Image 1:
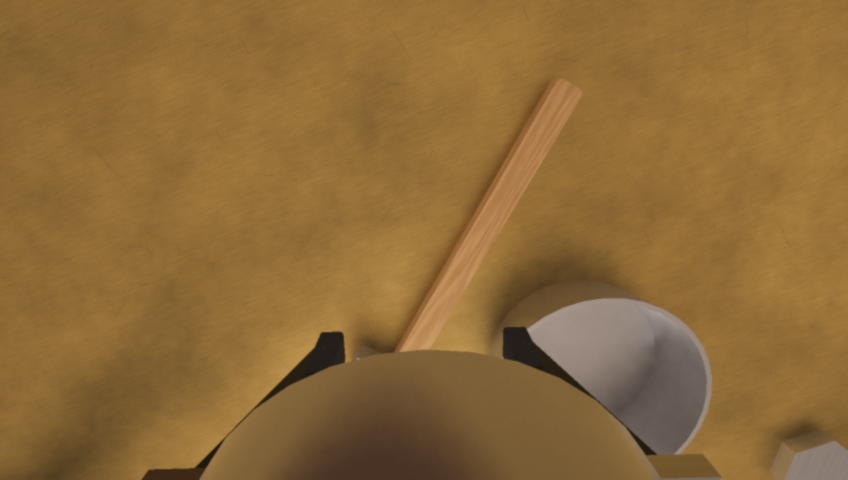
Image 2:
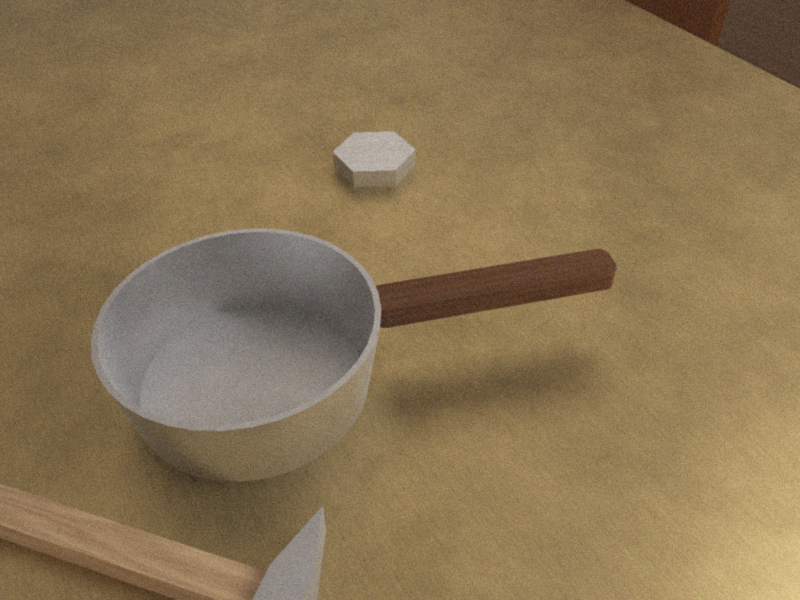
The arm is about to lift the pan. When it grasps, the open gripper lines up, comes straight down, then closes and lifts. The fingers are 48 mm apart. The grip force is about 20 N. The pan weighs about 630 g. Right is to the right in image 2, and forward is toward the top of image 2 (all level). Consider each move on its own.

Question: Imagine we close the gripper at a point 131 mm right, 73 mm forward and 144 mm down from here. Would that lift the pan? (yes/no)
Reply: no

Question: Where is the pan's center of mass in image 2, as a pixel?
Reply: (264, 357)

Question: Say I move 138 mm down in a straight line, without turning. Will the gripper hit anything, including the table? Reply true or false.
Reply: false
